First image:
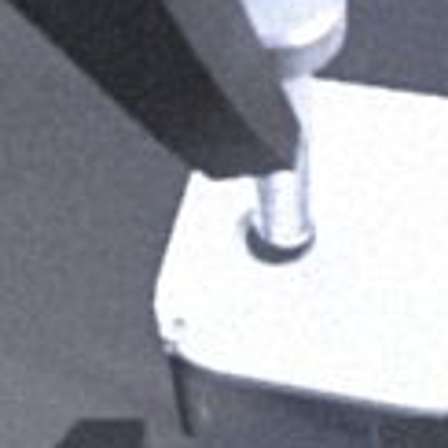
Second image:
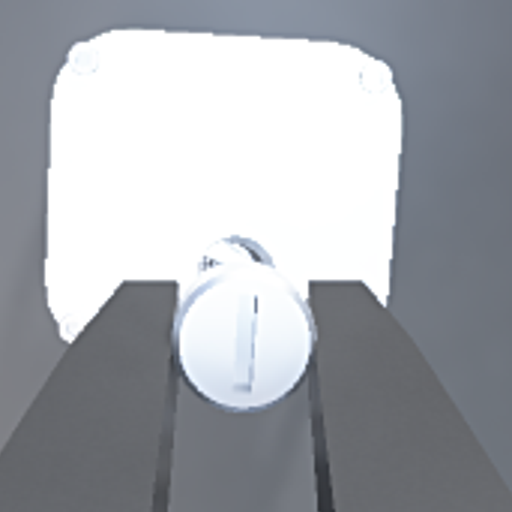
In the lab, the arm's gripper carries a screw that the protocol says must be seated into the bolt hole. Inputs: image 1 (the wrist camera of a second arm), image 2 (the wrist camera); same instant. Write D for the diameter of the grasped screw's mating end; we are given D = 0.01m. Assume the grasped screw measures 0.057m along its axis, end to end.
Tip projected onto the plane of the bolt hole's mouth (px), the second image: (226, 268)
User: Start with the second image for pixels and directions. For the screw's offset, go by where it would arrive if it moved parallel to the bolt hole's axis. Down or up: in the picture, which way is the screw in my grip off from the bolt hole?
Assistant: up
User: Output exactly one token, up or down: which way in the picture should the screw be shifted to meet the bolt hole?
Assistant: down
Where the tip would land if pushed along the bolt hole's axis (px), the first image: (284, 224)
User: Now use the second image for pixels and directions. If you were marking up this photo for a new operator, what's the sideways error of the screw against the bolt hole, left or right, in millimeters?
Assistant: Left, 1.8 mm
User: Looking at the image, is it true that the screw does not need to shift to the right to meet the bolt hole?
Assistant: No
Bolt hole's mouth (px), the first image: (275, 232)
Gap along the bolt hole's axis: 0.4 mm
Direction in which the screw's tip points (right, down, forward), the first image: [0.04, 0.43, 0.90]
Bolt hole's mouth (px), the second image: (236, 275)
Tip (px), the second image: (226, 268)
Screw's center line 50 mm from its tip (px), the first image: (274, 19)
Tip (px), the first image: (284, 223)
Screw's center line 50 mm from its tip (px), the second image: (242, 332)
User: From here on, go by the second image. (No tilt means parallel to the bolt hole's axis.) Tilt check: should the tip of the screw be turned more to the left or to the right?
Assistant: right
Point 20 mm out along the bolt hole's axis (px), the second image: (235, 297)
